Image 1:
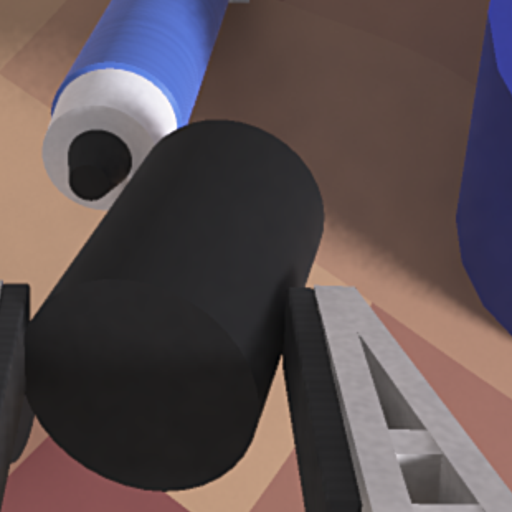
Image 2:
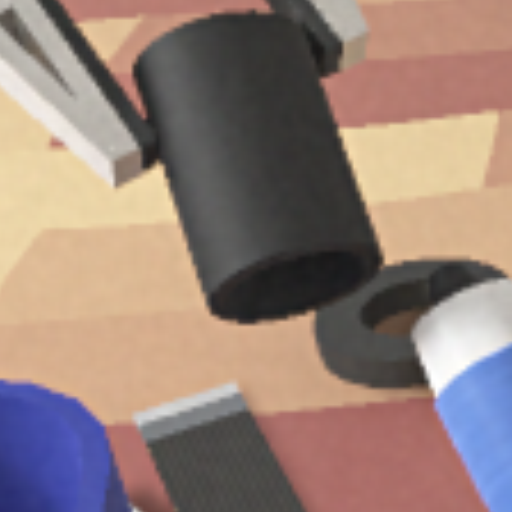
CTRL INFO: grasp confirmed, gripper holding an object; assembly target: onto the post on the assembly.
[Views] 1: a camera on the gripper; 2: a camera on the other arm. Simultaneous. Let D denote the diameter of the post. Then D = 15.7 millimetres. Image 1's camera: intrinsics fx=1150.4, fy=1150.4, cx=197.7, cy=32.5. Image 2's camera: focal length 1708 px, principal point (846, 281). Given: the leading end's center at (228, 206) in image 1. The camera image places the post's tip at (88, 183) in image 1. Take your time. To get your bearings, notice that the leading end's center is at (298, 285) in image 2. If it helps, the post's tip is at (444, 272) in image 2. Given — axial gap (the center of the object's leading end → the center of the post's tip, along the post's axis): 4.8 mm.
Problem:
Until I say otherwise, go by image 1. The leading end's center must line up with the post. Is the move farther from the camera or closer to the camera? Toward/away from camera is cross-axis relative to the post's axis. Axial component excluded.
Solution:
farther
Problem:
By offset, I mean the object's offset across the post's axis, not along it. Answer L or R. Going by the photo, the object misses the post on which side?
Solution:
R
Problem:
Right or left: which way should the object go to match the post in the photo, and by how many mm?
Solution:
Left, 15.6 mm
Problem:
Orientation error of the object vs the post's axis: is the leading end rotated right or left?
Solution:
right
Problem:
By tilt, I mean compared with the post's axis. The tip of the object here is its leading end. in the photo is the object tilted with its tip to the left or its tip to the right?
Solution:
right
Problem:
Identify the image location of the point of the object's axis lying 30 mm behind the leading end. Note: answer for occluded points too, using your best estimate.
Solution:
(142, 375)
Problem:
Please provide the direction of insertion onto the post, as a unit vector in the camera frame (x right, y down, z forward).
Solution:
[0.14, -0.38, 0.91]
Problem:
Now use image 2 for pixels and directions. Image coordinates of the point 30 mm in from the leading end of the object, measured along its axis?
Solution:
(225, 70)
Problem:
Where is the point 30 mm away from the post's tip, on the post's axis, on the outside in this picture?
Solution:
(340, 76)
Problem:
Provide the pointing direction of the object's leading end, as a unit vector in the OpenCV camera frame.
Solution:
[0.38, 0.88, -0.27]
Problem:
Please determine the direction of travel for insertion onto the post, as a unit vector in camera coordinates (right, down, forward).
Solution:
[0.50, 0.83, -0.24]
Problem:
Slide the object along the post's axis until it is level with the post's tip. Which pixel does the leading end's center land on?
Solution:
(315, 318)
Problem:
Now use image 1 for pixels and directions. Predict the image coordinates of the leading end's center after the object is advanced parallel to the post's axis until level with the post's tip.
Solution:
(234, 184)
